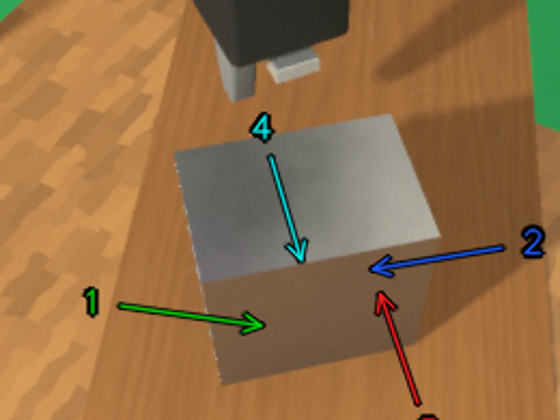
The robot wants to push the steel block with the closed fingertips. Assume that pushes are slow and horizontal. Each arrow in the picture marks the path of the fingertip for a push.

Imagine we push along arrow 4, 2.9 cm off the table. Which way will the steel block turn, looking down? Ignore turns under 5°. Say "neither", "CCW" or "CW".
neither
